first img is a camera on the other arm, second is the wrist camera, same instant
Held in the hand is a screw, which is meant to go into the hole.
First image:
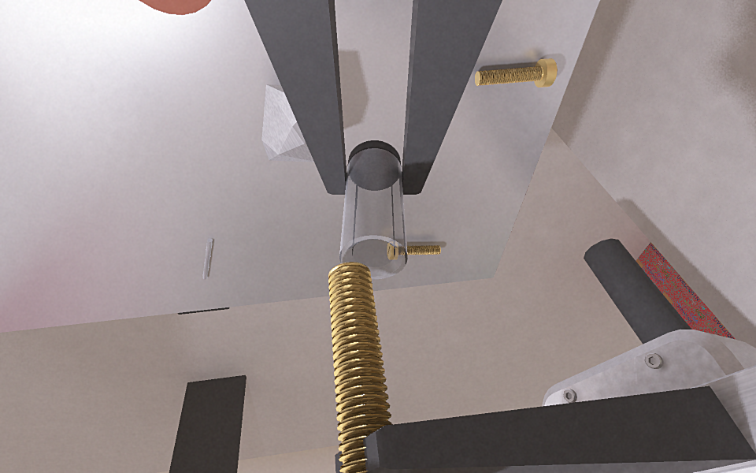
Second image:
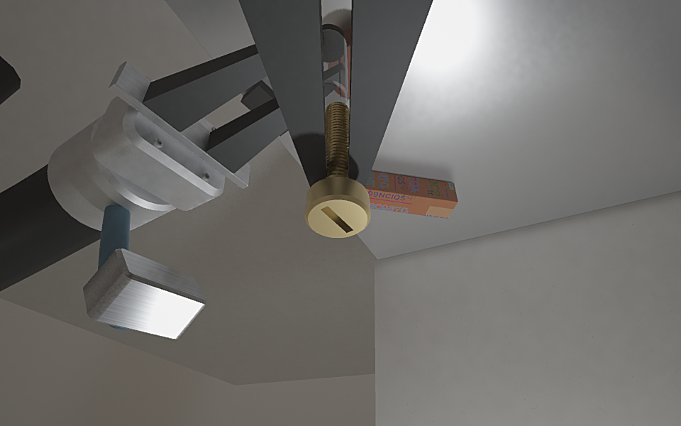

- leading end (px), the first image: [349, 273]
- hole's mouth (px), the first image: [373, 258]
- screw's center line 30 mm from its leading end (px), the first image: [360, 383]
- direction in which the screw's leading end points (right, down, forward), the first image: [-0.13, -0.76, 0.64]
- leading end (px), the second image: [337, 112]
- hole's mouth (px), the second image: [327, 97]
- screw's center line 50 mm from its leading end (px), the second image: [337, 187]
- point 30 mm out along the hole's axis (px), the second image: [326, 145]
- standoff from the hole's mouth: 4 mm
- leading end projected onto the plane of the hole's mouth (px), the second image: [337, 106]
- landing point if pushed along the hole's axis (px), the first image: [350, 262]
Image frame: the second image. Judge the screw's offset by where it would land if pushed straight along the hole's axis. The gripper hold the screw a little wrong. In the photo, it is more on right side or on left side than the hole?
Right side
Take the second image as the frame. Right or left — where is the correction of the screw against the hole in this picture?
Left
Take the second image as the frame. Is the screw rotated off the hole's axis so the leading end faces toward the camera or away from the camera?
away
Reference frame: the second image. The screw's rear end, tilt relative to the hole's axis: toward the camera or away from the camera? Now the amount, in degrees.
toward, 9°
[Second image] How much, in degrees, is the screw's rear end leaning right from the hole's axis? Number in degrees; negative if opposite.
0
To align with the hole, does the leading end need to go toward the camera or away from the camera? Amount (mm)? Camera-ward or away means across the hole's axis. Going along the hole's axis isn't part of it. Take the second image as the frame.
toward, 5 mm
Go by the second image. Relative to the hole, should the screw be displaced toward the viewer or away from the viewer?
Toward the viewer
